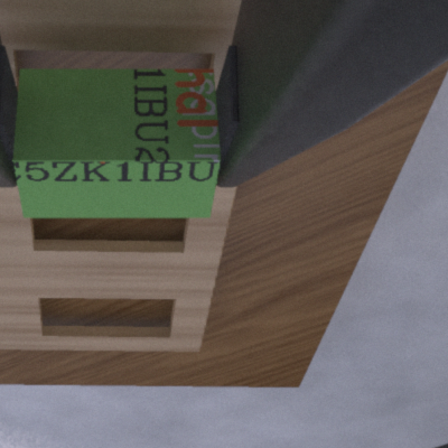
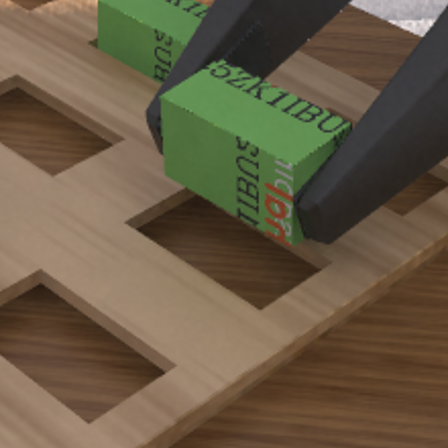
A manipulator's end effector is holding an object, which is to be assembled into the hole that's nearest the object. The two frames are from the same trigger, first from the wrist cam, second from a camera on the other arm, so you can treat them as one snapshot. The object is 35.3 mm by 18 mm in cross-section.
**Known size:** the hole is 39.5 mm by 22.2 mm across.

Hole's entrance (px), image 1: (113, 93)
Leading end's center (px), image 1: (116, 101)
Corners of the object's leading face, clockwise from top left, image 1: (19, 68), (213, 68), (204, 131), (29, 131)
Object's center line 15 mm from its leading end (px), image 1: (116, 164)
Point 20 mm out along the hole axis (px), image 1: (113, 166)
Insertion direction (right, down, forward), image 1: [0.00, -0.83, 0.56]
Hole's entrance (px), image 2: (226, 241)
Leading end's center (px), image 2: (255, 189)
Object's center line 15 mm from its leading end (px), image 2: (254, 132)
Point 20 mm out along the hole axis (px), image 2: (230, 163)
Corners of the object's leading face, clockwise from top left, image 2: (164, 175), (222, 136), (349, 204), (292, 248)
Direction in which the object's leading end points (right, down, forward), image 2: [0.04, 0.80, 0.59]
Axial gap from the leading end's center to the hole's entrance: 0.010 m
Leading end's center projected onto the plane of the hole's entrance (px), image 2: (253, 228)
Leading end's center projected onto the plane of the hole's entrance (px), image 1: (116, 65)
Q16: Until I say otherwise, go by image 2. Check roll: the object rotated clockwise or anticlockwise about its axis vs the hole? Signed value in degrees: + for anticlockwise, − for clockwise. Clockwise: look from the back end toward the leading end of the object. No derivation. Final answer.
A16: 1
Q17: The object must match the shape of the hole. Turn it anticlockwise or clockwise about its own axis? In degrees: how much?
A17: 1° clockwise
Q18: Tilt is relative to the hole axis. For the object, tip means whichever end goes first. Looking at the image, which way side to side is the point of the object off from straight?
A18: Right
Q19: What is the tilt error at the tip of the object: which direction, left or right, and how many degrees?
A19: Right, 3°
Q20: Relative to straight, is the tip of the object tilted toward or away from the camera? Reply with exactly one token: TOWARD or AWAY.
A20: AWAY
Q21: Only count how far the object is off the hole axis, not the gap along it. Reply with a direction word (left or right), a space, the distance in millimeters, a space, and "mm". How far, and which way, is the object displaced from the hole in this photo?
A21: right 5 mm
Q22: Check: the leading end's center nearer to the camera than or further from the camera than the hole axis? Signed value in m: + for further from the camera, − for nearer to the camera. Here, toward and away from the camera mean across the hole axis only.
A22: 0.005
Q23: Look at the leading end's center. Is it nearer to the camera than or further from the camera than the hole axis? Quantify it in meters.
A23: 0.005 m further
